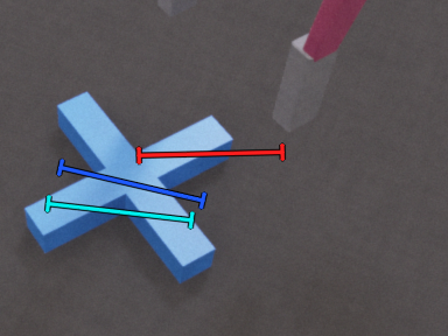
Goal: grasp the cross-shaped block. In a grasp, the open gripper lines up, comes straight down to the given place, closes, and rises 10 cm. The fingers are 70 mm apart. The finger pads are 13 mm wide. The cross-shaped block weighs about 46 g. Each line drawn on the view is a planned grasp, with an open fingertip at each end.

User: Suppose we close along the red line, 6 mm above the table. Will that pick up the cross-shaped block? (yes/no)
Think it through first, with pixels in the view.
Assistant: Open fingertips: [139, 155] and [282, 152]
Way in: a finger hits the cross-shaped block at [118, 155].
Answer: no
